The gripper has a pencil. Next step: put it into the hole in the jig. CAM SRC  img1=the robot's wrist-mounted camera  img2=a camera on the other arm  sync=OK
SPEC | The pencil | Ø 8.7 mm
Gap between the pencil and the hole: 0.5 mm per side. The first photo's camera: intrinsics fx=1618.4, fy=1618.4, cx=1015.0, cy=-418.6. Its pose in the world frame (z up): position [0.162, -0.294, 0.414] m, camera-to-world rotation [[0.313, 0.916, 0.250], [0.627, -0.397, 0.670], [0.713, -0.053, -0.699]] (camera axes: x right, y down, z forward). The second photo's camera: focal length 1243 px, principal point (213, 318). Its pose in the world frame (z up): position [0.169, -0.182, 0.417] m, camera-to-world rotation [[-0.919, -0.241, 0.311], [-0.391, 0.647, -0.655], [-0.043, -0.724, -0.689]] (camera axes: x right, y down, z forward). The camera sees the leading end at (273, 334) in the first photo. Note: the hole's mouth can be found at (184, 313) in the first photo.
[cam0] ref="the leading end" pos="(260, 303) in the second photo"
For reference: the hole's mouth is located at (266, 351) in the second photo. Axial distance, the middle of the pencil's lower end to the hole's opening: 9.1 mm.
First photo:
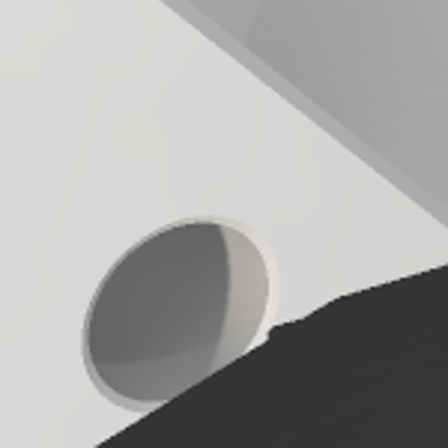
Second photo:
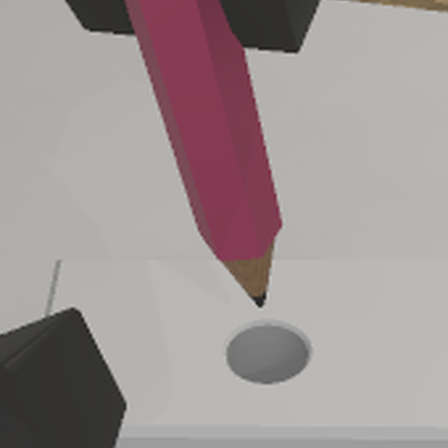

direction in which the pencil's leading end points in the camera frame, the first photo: [-0.87, 0.14, 0.47]
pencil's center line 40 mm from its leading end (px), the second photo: (193, 55)
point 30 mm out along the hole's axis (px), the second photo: (262, 140)
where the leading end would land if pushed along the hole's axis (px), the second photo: (262, 360)
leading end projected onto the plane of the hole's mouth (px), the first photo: (212, 292)
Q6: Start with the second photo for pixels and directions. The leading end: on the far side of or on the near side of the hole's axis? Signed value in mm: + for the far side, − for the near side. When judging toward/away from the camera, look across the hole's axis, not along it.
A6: -1.6
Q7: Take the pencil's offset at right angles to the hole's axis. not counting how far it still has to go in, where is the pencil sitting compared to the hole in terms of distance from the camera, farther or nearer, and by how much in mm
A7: nearer, 1.6 mm
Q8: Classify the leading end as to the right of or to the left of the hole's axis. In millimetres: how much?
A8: left, 0.6 mm
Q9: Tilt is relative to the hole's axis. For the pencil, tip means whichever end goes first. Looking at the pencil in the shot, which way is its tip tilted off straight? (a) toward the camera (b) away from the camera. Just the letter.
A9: b
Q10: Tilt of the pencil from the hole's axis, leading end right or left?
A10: right
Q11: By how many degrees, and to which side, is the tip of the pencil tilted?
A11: 7° to the right
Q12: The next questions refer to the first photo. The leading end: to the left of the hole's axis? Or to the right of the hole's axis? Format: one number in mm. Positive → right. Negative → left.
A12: 1.5
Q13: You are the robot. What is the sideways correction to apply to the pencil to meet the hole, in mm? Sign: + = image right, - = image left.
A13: -1.5 mm
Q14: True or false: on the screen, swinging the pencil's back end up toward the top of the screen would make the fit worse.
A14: True
